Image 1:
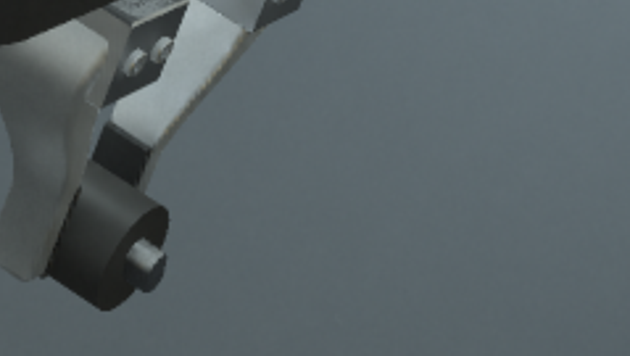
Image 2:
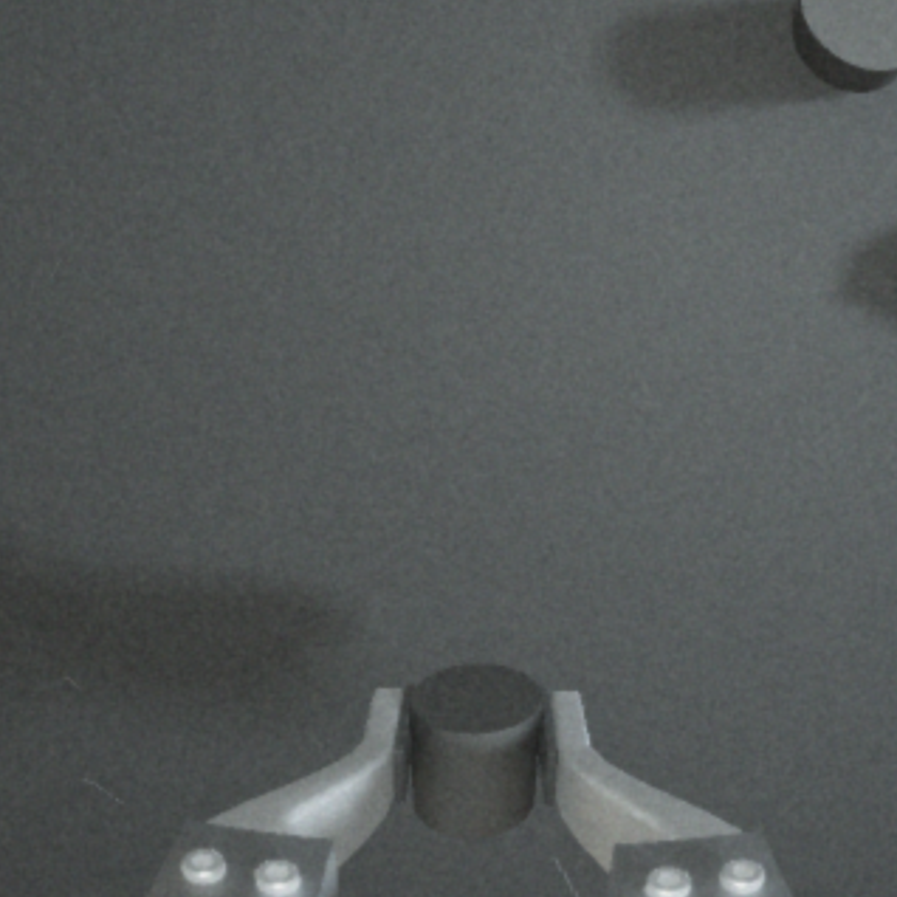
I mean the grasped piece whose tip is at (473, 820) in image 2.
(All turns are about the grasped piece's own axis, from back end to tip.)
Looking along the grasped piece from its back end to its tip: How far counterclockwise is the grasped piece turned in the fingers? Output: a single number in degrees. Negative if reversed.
-16.9
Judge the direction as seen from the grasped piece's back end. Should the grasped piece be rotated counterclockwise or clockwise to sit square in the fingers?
Counterclockwise
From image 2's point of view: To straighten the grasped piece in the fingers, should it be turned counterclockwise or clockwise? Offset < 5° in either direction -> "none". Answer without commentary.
Counterclockwise
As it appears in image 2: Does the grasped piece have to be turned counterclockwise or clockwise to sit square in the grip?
Counterclockwise
